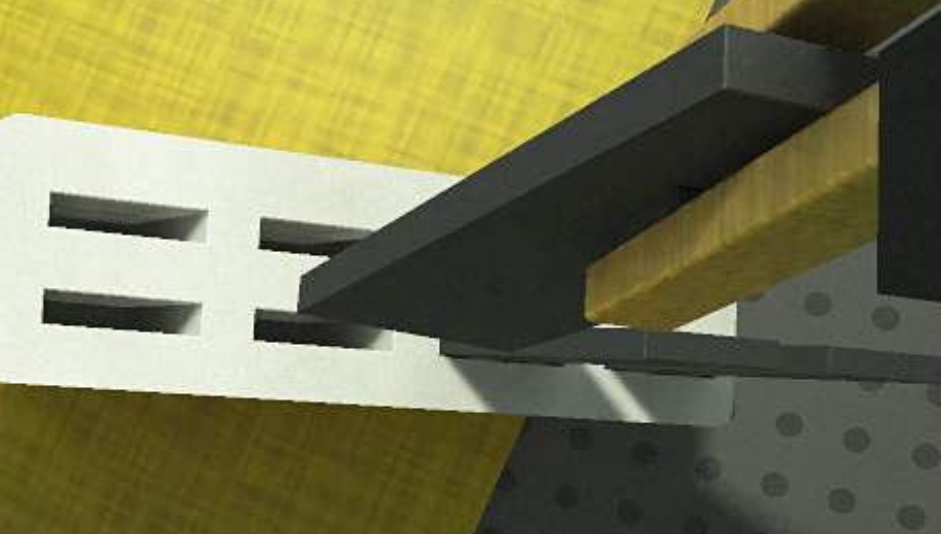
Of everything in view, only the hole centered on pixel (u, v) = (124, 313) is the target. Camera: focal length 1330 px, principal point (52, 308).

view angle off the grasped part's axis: 27°
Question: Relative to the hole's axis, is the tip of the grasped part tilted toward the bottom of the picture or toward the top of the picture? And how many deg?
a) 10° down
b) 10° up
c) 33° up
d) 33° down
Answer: a
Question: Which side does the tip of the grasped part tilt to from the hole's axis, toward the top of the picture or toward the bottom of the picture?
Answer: down
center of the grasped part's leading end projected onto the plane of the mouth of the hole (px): (171, 318)
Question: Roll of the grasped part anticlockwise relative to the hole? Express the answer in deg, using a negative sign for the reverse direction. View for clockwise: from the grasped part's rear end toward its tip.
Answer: -7
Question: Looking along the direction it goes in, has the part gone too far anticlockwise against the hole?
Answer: No
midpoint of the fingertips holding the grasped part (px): (629, 225)
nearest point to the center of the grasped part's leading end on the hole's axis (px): (347, 307)
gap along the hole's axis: 76.3 mm
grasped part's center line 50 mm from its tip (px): (598, 233)
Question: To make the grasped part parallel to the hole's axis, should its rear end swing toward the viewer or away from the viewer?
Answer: away
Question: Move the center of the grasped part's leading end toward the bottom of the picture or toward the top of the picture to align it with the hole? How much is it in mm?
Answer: up, 1.2 mm
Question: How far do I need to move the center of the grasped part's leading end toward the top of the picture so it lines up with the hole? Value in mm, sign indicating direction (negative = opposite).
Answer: +1.2
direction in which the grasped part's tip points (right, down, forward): [-0.18, 0.19, 0.97]
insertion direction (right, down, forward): [-0.38, 0.02, 0.93]
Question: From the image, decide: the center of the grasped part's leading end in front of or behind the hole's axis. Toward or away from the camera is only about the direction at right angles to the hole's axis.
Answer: behind
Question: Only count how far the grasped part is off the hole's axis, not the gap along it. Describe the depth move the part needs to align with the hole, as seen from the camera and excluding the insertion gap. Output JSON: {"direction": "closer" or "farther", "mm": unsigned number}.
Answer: {"direction": "closer", "mm": 10.3}
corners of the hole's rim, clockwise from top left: (44, 289), (203, 304), (201, 336), (42, 323)
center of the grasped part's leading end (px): (406, 314)
